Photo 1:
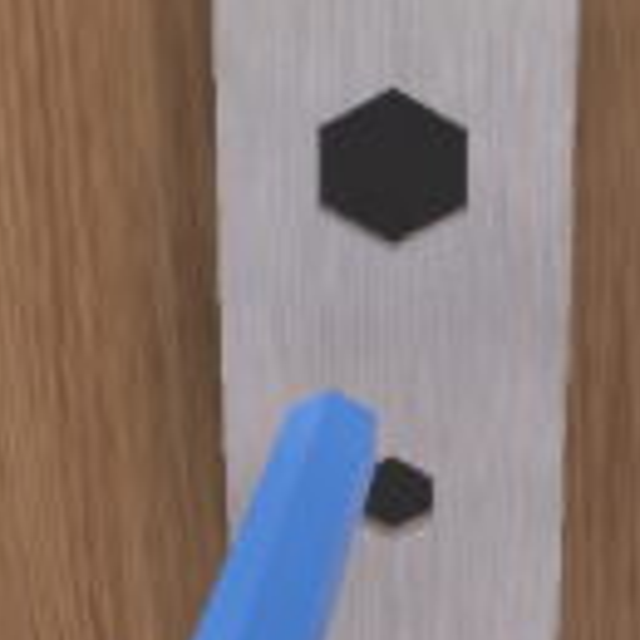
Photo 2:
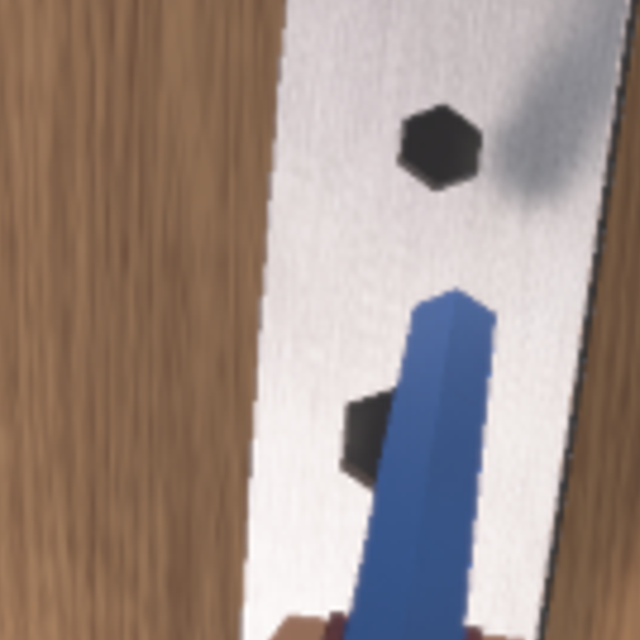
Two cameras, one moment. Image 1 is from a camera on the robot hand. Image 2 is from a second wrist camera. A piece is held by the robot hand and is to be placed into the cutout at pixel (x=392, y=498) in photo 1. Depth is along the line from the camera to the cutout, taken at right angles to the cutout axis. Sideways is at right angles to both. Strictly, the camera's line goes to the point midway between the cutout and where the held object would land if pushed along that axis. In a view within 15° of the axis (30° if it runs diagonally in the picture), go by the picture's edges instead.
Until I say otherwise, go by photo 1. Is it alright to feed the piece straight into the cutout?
No. Swing the piece's tail end 5 degrees right, pivoting on its tip. Shift the piece 0.8 cm right and 1.6 cm to the far side. Then guide it straight in.
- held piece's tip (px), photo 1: (333, 434)
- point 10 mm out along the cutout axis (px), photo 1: (389, 536)
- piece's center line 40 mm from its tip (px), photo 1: (268, 619)
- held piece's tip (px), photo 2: (453, 331)
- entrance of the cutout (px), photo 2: (439, 148)
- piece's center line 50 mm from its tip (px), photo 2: (418, 555)
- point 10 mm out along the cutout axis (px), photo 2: (426, 175)
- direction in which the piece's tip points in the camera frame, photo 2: [-0.01, -0.25, 0.97]
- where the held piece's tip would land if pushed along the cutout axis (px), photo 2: (472, 277)
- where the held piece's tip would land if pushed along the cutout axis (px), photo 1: (342, 376)
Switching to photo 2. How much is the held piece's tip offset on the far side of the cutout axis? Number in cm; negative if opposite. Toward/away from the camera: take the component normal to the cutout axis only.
1.4
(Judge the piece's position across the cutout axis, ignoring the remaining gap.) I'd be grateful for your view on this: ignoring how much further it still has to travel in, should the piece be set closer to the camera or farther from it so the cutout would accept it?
closer
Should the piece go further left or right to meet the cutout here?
left
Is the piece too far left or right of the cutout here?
right
